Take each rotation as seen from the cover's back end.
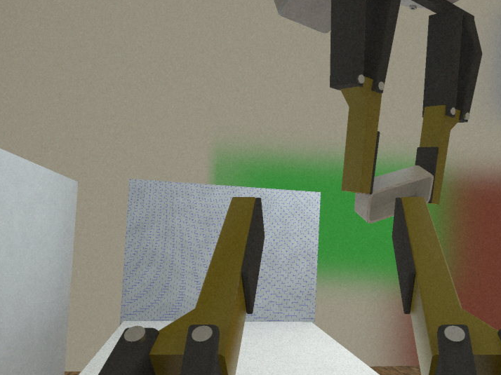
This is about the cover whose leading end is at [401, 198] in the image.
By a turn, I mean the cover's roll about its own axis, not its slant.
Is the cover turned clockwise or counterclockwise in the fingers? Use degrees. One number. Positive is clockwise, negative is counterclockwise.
23
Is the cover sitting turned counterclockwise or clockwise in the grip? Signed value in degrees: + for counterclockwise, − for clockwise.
-23
